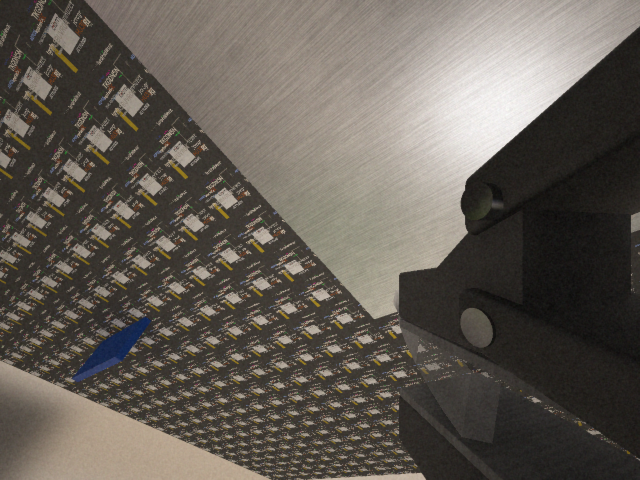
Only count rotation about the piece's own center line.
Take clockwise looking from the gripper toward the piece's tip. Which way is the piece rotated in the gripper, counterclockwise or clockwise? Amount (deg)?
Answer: clockwise, 8°
